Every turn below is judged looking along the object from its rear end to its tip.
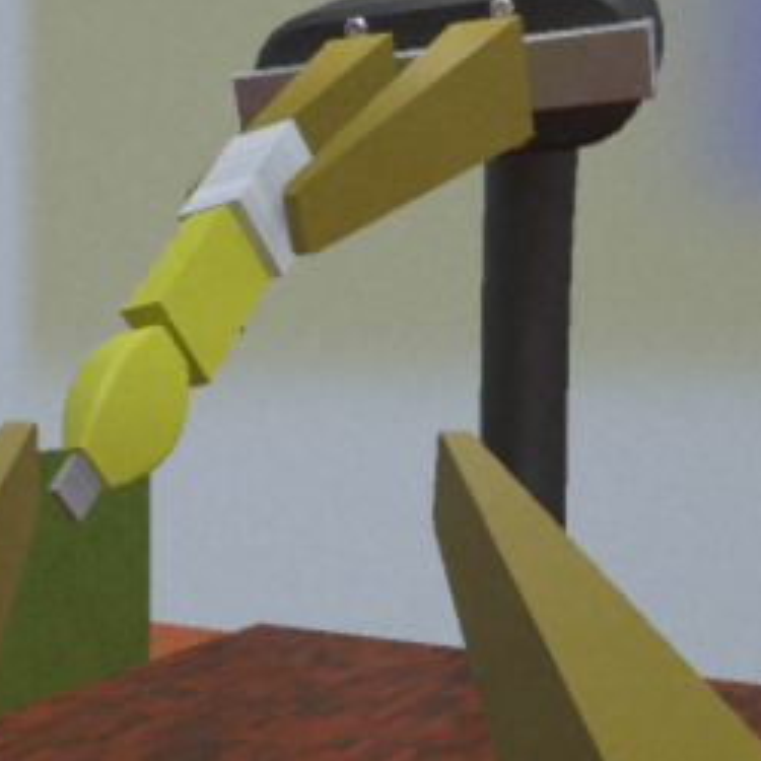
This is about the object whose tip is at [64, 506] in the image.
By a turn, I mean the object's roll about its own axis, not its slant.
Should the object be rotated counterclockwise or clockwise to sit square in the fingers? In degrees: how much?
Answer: counterclockwise, 13°

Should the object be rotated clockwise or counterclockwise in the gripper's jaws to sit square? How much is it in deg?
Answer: counterclockwise, 13°

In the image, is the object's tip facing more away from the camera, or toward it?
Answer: toward
